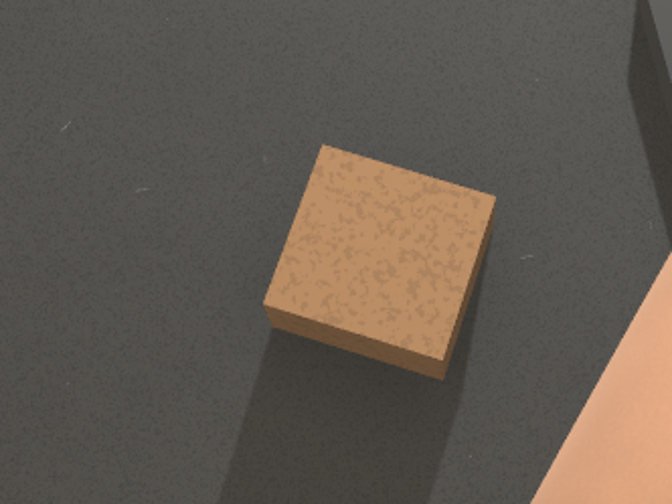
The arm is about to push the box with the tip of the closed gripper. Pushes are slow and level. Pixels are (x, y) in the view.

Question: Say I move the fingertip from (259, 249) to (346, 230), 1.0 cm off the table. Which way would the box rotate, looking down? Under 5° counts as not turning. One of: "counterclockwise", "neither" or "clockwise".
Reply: clockwise

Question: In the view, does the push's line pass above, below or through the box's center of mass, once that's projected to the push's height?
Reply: Above it

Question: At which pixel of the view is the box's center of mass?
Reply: (382, 262)

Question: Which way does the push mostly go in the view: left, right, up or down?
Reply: right
